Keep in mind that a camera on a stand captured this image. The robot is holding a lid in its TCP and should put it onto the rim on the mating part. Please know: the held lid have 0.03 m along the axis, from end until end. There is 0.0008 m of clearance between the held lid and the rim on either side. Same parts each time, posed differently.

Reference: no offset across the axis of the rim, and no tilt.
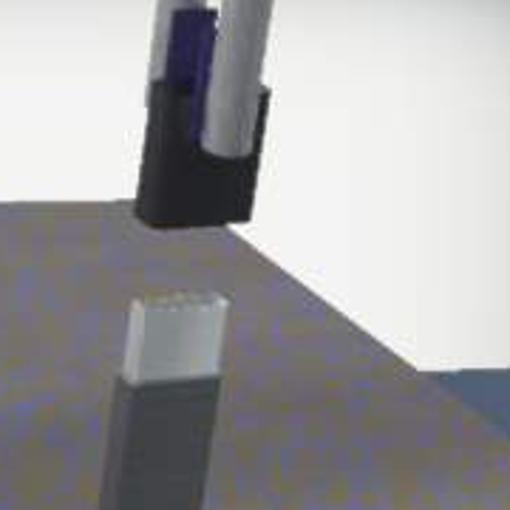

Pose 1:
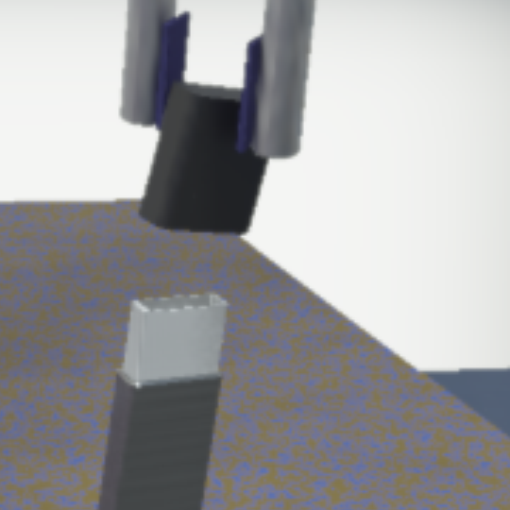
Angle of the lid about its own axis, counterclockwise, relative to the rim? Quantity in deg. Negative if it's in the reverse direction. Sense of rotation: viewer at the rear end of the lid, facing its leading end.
5.6

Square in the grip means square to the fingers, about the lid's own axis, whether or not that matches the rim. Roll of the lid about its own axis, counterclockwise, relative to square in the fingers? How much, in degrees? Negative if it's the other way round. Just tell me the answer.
-29.3

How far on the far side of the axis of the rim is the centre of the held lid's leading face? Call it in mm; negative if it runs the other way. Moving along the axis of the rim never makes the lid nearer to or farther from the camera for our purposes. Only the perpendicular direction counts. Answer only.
4

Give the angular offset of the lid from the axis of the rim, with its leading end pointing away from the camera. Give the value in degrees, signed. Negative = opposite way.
-6.3

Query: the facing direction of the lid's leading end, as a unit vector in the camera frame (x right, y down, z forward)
[-0.26, 0.95, 0.20]

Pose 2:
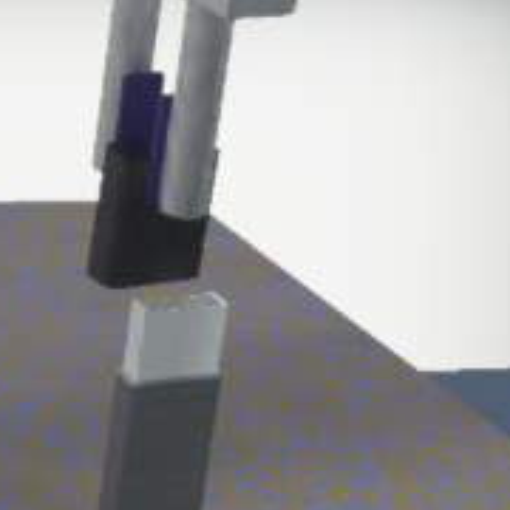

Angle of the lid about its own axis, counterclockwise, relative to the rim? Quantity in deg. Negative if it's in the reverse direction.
6.6

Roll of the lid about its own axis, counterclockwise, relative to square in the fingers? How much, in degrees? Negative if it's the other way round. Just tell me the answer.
0.0

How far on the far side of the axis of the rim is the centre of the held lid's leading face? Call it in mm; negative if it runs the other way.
10

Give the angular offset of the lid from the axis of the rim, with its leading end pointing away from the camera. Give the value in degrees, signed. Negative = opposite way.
0.4

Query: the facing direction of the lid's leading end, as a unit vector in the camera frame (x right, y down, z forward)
[-0.17, 0.93, 0.31]

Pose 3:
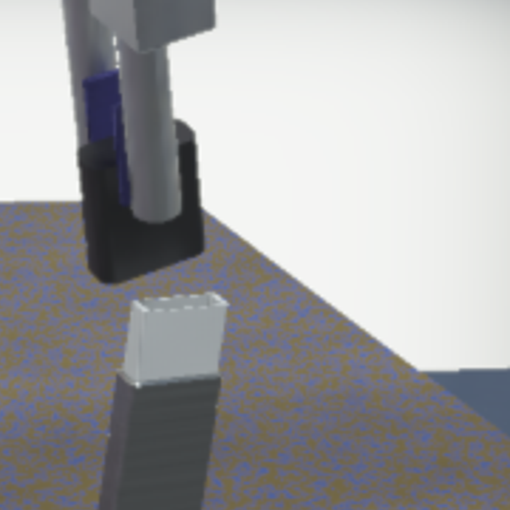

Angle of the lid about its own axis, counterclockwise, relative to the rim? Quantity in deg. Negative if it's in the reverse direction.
-1.3

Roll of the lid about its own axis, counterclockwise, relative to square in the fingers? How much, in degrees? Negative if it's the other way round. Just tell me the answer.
-1.3

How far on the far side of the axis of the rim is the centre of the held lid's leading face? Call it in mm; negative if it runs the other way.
13

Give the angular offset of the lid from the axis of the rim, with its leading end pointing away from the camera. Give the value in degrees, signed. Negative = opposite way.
13.4

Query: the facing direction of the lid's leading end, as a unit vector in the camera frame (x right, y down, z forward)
[0.05, 0.85, 0.52]

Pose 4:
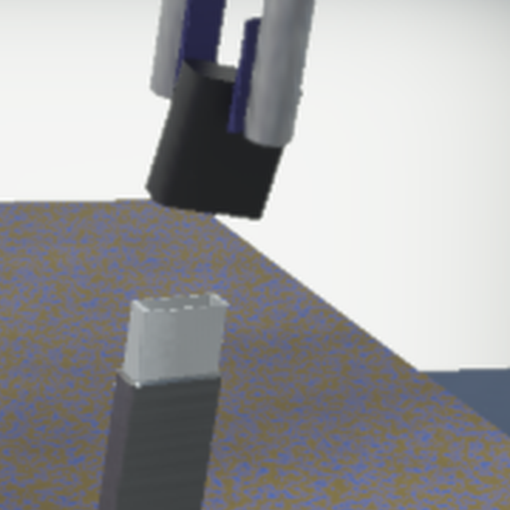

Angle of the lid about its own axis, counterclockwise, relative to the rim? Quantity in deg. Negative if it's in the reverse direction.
-11.2

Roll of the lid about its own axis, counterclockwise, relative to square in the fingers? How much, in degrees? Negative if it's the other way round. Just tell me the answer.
-23.1

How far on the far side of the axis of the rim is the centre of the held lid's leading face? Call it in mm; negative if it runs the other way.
1

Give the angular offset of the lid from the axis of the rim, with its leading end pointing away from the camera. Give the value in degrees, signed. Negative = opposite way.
-0.9

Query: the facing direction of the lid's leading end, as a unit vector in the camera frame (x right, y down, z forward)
[-0.30, 0.91, 0.28]

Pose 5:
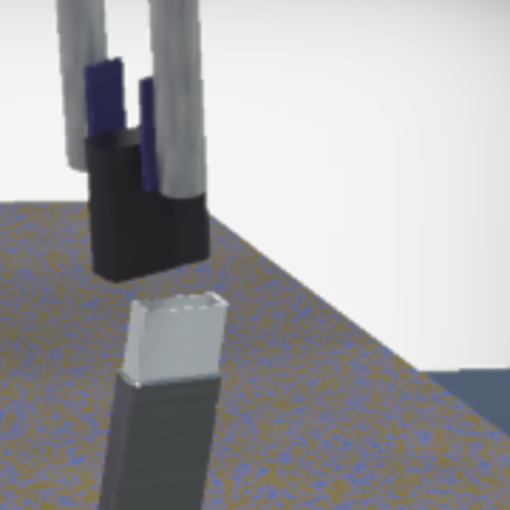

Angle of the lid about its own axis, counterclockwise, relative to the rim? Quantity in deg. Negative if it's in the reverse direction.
2.1

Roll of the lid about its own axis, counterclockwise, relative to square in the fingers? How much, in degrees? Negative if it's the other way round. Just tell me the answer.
-14.5

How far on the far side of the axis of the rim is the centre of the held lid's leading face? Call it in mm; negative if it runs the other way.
2

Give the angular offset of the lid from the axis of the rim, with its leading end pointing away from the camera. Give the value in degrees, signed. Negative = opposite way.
-0.1

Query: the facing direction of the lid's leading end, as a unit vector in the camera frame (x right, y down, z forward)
[0.04, 0.95, 0.31]

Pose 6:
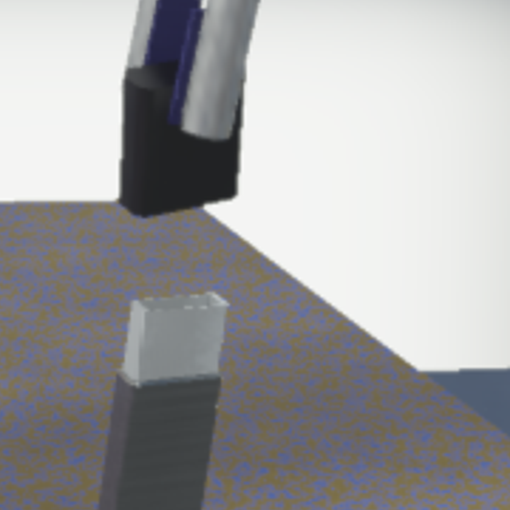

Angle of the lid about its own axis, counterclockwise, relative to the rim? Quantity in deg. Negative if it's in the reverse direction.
-0.2

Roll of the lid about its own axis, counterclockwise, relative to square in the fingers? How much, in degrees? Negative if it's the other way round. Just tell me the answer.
-0.7

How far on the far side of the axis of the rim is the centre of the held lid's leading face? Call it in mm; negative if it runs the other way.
3

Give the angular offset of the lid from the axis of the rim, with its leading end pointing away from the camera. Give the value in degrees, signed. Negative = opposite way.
6.7

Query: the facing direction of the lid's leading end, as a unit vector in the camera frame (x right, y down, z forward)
[-0.06, 0.91, 0.42]

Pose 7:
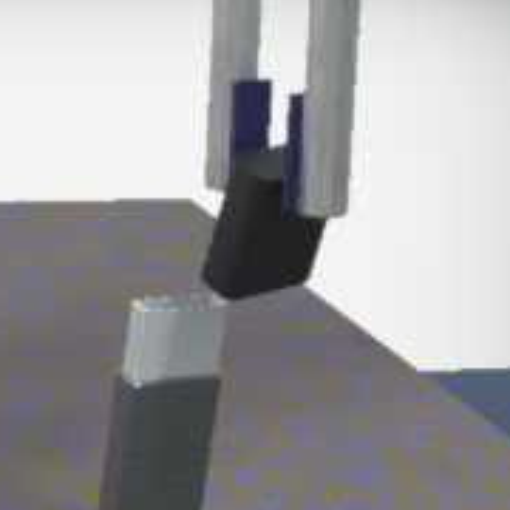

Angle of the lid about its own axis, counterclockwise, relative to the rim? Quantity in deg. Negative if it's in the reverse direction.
11.9

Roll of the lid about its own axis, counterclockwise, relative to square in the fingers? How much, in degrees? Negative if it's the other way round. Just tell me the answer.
-0.6

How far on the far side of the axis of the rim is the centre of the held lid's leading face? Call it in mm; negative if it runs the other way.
-3

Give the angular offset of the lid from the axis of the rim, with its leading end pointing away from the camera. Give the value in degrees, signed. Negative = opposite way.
8.7

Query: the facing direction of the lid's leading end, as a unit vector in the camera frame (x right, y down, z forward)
[-0.25, 0.86, 0.44]
